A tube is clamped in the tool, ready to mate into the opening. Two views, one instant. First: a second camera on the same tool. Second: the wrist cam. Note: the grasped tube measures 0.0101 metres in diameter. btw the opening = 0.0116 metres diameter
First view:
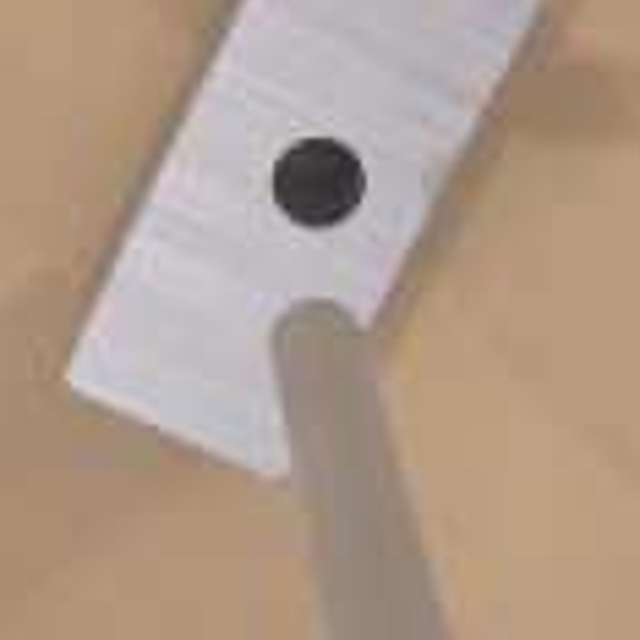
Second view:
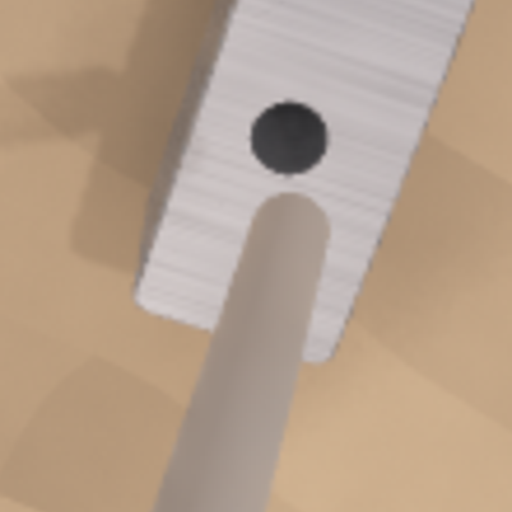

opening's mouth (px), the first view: (318, 183)
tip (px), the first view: (316, 341)
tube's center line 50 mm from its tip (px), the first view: (374, 579)
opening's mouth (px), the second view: (289, 138)
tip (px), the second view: (290, 230)
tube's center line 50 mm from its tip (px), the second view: (243, 394)
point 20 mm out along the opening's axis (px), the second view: (289, 192)
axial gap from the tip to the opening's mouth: 44 mm
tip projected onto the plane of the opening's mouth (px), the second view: (290, 104)
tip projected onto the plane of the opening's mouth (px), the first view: (311, 224)

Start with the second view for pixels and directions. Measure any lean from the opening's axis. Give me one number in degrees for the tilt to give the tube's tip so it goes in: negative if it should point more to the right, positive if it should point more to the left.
+5.6°

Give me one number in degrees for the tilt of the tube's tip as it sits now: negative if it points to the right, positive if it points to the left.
-5.6°

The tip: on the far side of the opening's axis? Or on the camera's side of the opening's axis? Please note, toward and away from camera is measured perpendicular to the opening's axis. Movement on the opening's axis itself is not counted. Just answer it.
camera's side

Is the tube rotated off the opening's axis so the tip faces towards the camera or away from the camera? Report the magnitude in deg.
away, 4.7 degrees

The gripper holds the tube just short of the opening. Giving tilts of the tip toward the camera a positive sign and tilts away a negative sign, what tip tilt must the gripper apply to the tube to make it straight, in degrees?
+4.7°
